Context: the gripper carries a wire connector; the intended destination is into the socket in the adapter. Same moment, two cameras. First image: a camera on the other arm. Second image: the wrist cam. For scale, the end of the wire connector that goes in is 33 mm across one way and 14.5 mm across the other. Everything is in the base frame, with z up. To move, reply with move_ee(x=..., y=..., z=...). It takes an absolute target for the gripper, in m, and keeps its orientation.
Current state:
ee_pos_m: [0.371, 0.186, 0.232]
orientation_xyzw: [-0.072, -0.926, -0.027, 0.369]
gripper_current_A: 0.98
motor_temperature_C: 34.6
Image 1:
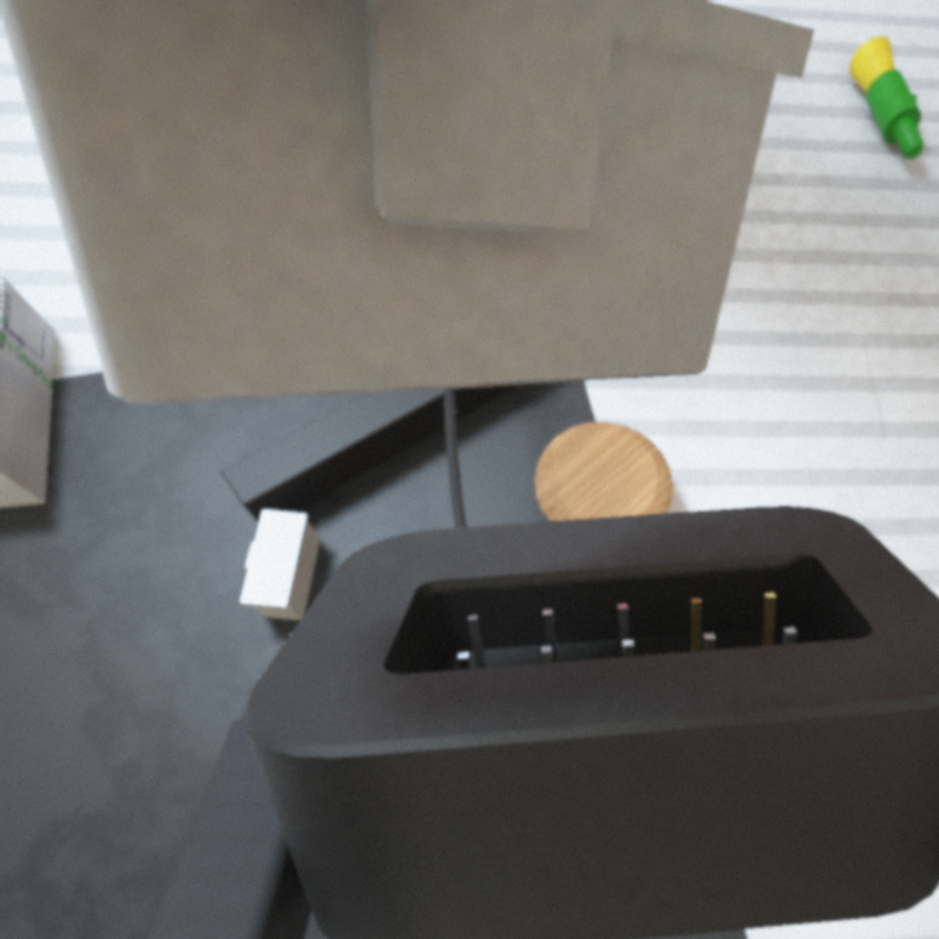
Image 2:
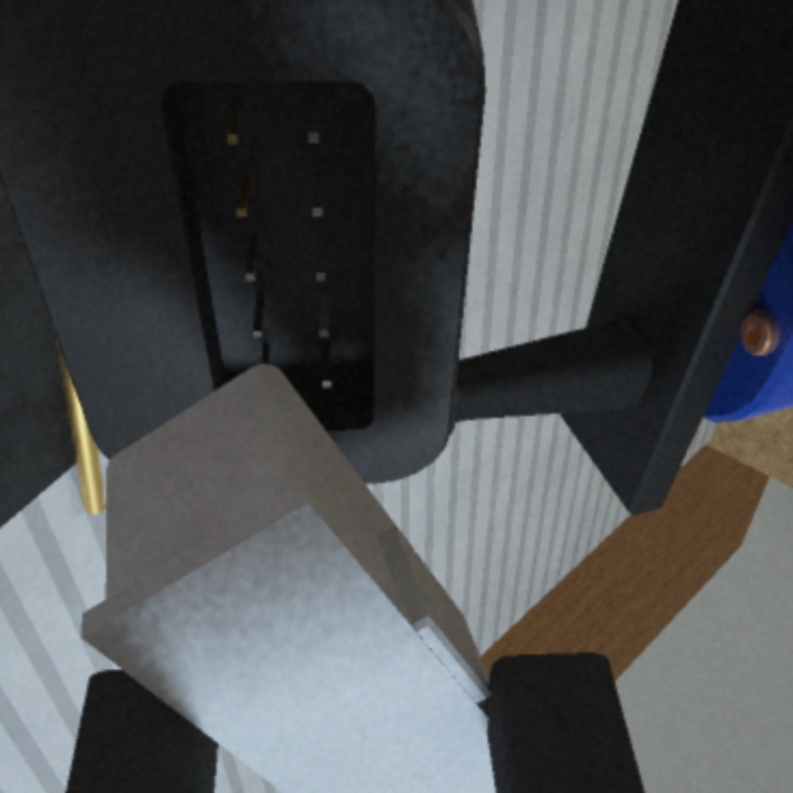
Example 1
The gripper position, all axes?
[0.371, 0.186, 0.232]

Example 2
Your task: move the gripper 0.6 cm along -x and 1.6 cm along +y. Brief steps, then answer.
Now at [0.371, 0.186, 0.232]
Move by [-0.006, 0.016, 0.000]
x: 0.371 - 0.006 = 0.365
y: 0.186 + 0.016 = 0.202
z: 0.232 + 0.000 = 0.232
Final answer: move_ee(x=0.365, y=0.202, z=0.232)
